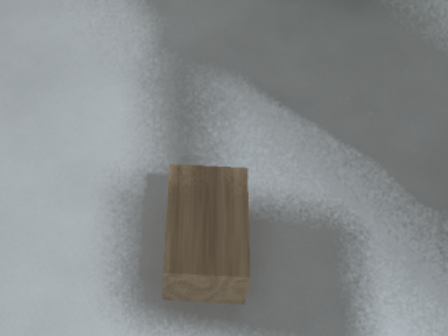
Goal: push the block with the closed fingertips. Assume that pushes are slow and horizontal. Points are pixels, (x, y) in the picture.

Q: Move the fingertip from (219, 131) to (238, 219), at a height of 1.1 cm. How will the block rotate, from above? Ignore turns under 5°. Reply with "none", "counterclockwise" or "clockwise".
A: clockwise
